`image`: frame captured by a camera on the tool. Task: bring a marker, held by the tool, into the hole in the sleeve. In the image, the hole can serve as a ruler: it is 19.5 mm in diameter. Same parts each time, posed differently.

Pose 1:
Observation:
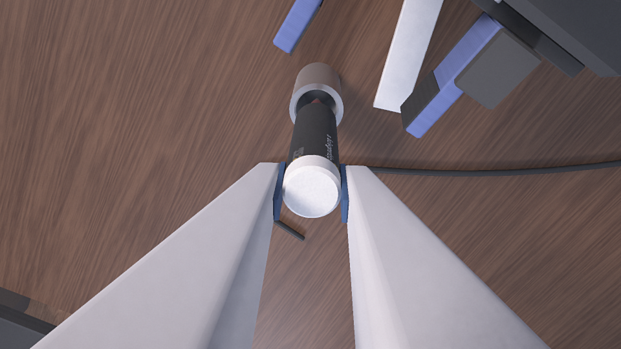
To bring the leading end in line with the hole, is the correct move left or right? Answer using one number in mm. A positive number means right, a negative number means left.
-0.1
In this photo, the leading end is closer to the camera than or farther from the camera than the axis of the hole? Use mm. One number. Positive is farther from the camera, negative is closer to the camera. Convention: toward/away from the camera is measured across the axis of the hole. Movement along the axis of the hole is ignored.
-5.1
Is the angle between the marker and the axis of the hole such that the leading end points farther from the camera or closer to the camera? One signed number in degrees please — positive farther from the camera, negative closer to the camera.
0
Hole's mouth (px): (316, 110)
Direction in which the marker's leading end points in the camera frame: [0.03, -0.45, 0.89]

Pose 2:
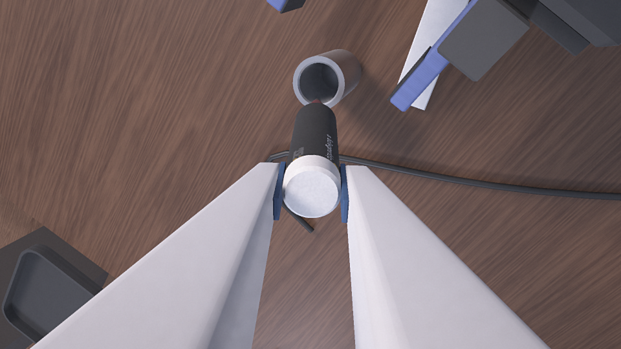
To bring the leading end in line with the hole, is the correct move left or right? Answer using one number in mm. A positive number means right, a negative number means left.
-1.4
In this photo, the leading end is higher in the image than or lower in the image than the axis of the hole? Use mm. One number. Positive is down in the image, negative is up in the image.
+6.3
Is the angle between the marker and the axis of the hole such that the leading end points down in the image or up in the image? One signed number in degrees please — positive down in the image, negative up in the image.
-6
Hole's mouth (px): (318, 83)
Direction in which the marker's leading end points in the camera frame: [0.03, -0.45, 0.89]

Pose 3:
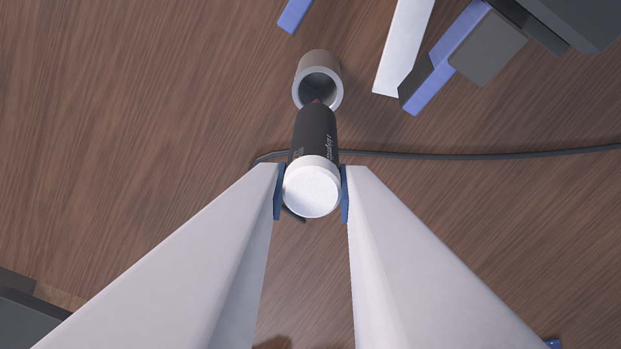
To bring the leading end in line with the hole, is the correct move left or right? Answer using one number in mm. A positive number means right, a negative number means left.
0.0
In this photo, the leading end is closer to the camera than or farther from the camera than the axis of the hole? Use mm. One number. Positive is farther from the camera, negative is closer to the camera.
0.0
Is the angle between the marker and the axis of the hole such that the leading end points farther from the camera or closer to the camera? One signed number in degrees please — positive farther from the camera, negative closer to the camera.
0
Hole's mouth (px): (317, 92)
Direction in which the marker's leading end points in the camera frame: [0.03, -0.45, 0.89]

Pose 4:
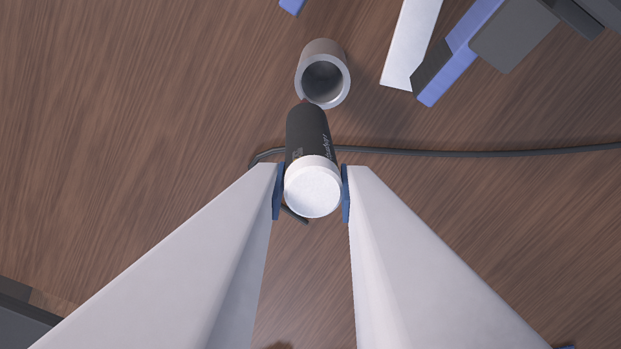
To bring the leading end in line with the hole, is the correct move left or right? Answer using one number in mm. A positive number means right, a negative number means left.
+7.5
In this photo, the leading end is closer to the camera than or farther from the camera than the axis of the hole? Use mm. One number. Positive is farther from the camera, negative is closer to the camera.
+8.7
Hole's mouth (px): (322, 82)
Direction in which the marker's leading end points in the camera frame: [-0.04, -0.45, 0.89]
